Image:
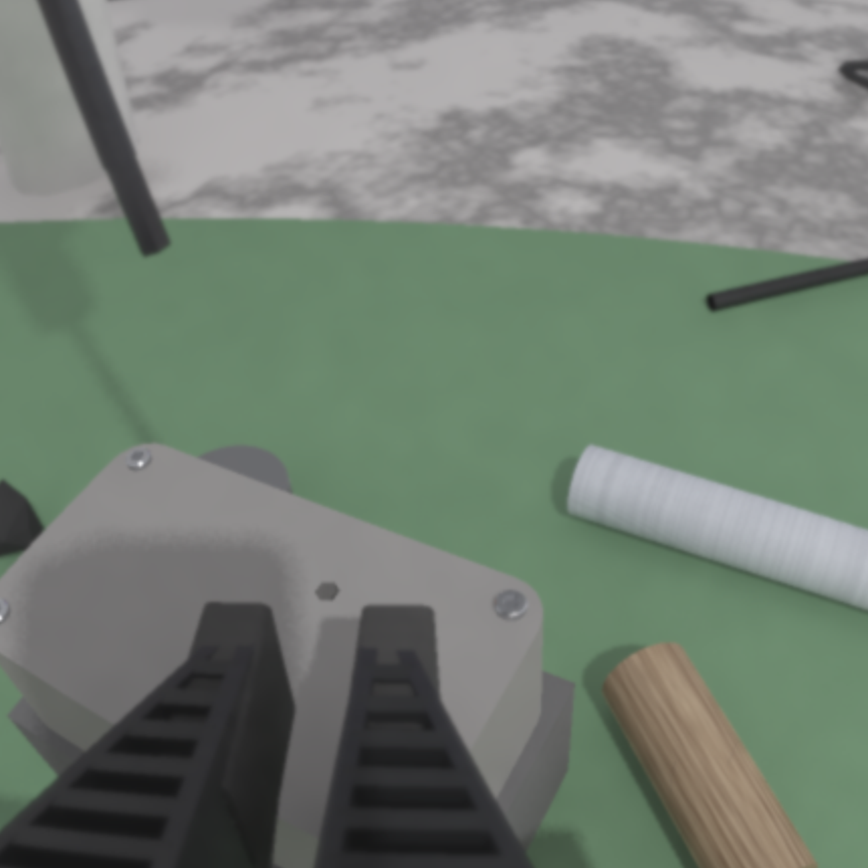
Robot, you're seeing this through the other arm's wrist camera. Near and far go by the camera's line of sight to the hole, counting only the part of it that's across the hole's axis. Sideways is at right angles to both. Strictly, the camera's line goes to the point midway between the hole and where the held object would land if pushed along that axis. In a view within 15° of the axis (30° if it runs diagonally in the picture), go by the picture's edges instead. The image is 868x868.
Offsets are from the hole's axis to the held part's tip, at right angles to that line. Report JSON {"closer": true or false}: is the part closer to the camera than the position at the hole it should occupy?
{"closer": true}

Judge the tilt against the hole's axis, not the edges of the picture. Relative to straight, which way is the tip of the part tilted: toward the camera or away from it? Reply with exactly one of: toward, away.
toward

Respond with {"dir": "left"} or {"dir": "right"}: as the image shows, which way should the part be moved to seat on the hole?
{"dir": "right"}

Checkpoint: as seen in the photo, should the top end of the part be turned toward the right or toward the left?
right
